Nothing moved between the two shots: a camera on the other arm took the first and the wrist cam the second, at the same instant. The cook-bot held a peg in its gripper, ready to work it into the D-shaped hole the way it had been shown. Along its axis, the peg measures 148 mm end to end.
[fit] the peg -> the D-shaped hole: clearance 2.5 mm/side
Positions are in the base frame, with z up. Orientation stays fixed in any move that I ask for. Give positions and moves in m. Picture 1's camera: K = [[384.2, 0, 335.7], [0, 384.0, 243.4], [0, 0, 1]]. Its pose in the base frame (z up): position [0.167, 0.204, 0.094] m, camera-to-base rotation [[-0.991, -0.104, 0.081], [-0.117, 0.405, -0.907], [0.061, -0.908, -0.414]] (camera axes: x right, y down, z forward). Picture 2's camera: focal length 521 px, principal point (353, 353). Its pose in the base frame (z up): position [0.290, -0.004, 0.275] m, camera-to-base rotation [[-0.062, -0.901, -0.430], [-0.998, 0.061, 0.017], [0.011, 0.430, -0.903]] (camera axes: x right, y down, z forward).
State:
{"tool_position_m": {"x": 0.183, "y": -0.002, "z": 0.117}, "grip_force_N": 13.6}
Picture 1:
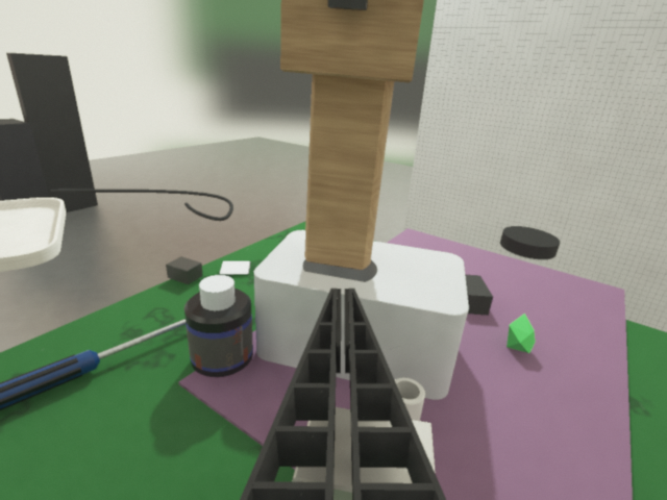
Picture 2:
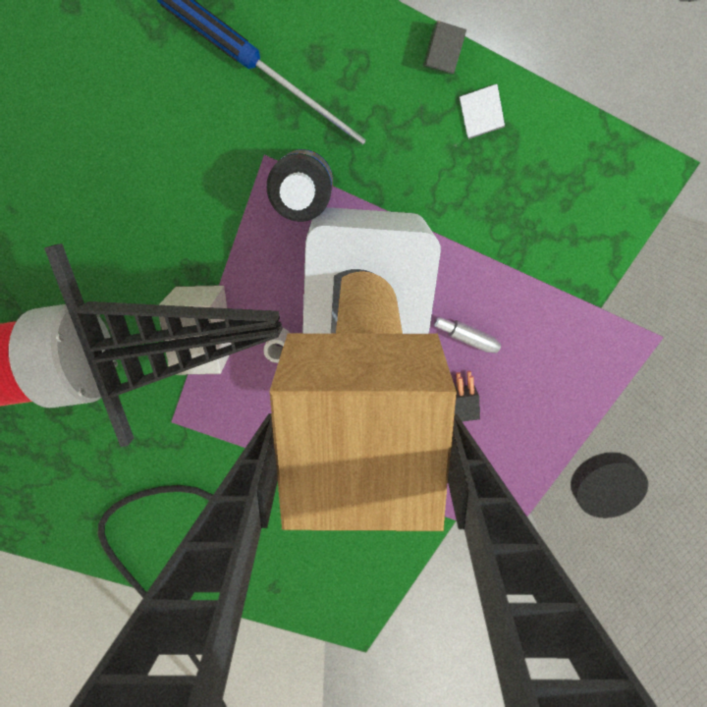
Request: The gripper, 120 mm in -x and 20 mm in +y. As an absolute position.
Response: {"x": 0.063, "y": 0.018, "z": 0.117}
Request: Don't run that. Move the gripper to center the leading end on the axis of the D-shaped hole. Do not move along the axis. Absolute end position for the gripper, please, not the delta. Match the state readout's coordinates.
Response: {"x": 0.181, "y": 0.002, "z": 0.117}
